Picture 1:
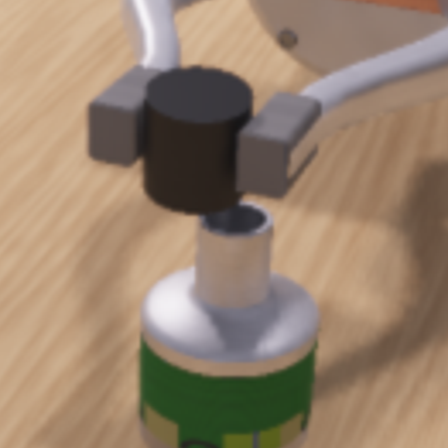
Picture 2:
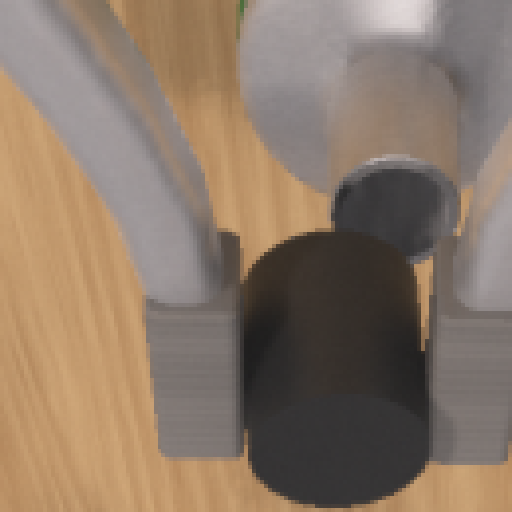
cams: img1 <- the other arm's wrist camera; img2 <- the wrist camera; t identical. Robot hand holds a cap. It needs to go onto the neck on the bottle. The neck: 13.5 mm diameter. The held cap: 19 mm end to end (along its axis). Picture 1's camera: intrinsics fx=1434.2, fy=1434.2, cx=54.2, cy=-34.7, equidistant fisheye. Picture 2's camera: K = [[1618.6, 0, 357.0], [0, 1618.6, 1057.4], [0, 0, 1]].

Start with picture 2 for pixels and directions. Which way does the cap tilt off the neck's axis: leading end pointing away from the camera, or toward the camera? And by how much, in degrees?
6° toward

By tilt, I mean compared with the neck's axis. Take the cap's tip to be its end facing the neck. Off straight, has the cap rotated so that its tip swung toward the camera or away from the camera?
Toward the camera

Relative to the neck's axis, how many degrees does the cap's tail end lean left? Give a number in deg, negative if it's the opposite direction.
-3

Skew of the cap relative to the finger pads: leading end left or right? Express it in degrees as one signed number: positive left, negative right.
3

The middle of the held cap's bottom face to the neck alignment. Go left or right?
right

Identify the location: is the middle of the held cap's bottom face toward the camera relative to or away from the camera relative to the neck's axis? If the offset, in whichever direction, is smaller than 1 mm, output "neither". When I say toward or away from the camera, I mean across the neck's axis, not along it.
away

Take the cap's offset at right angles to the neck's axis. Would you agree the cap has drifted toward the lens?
No
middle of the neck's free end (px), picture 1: (235, 217)
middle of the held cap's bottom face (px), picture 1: (194, 185)
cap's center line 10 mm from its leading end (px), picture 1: (197, 137)
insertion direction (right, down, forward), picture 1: [0.01, 0.94, 0.33]
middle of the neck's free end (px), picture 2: (395, 215)
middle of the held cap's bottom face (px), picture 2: (329, 294)
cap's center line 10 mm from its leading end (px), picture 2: (335, 378)
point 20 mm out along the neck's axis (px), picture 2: (397, 368)
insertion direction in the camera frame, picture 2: [0.00, -0.93, 0.36]
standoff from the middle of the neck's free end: 6.8 mm
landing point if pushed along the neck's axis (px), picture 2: (329, 244)
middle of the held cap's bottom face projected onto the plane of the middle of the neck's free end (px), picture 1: (193, 219)

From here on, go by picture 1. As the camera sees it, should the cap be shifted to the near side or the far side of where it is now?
the far side
